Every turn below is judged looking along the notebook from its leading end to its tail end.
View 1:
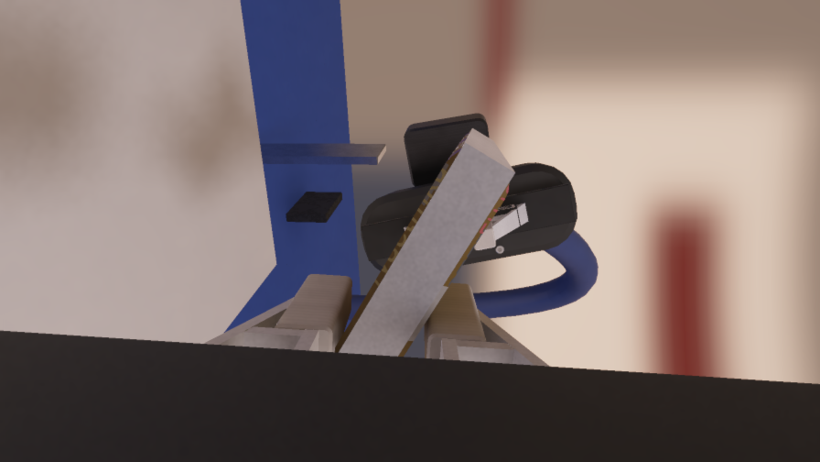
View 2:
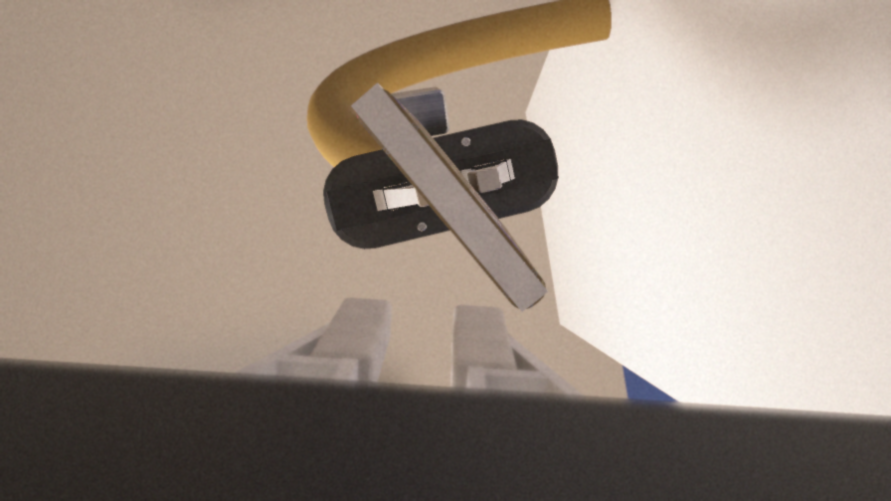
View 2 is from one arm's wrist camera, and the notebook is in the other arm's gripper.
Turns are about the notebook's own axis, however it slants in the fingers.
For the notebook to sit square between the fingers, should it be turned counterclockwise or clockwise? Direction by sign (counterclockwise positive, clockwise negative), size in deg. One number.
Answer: -27
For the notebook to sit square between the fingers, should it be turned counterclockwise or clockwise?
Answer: Clockwise
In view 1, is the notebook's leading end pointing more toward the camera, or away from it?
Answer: Away
